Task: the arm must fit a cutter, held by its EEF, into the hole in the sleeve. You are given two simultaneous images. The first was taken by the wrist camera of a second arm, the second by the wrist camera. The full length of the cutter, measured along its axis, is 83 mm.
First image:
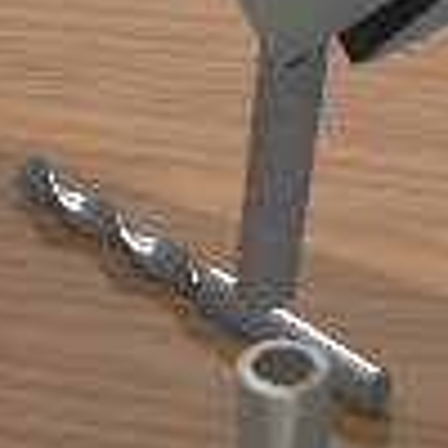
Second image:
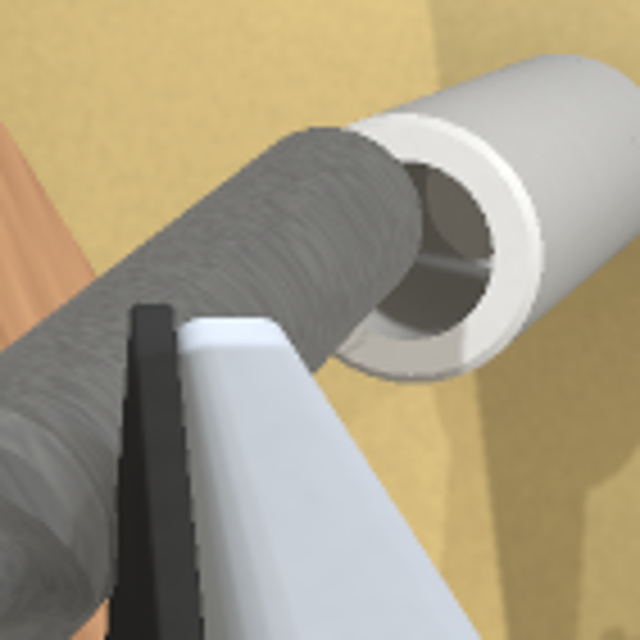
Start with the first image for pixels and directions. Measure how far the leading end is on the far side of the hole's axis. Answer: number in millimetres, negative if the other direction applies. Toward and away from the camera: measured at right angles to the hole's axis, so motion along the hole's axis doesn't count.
1.0

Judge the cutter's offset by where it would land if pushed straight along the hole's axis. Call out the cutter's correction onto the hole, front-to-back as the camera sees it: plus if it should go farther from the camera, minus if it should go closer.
-1.0 mm

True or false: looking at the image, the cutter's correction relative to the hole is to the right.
True

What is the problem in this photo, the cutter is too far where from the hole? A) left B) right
A

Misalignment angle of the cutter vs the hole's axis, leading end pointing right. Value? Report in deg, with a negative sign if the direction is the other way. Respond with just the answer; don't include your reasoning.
-5

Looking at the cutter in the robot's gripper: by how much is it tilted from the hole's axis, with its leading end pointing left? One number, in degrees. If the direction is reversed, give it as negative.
5

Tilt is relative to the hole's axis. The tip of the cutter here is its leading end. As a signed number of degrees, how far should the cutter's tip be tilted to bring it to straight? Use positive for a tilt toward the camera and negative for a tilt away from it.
+4°

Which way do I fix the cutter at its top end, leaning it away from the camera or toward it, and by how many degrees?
Away from the camera, 4°
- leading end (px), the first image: [263, 295]
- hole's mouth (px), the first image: [283, 365]
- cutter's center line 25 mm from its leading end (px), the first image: [287, 99]
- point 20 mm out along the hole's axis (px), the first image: [287, 213]
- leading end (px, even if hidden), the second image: [335, 213]
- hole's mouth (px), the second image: [403, 250]
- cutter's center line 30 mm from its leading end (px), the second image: [70, 454]
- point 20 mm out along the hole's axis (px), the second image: [269, 327]
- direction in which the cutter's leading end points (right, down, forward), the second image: [0.38, -0.13, 0.91]
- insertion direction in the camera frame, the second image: [0.39, -0.03, 0.92]
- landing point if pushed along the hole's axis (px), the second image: [389, 187]
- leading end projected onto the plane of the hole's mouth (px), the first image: [263, 360]
